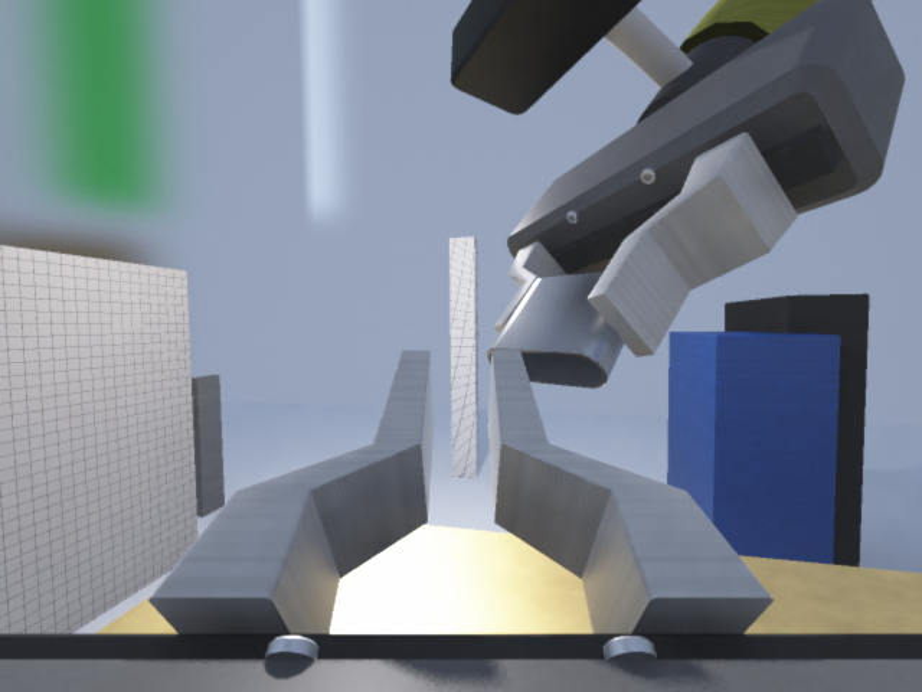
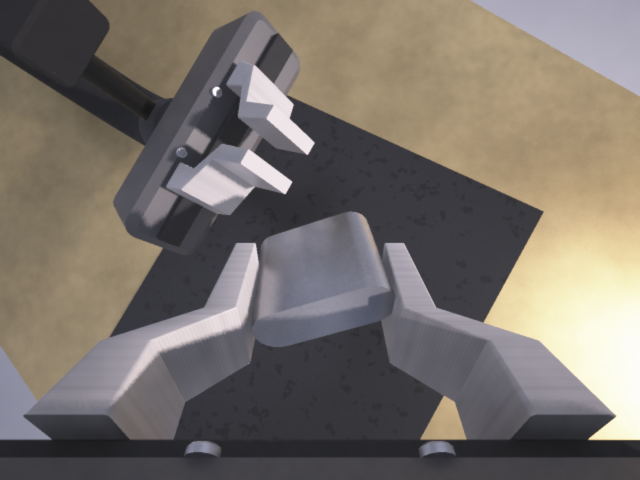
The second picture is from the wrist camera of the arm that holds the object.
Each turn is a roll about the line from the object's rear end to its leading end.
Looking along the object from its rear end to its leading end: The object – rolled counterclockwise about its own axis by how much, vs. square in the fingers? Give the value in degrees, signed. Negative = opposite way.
18

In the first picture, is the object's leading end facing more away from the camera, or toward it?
Toward

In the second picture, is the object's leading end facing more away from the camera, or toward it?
Away

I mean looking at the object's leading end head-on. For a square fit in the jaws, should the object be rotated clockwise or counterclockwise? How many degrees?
18 deg counterclockwise

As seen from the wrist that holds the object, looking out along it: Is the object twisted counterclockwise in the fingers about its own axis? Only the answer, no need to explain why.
Yes

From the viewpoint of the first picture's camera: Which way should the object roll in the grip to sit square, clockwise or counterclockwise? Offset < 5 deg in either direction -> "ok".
Counterclockwise
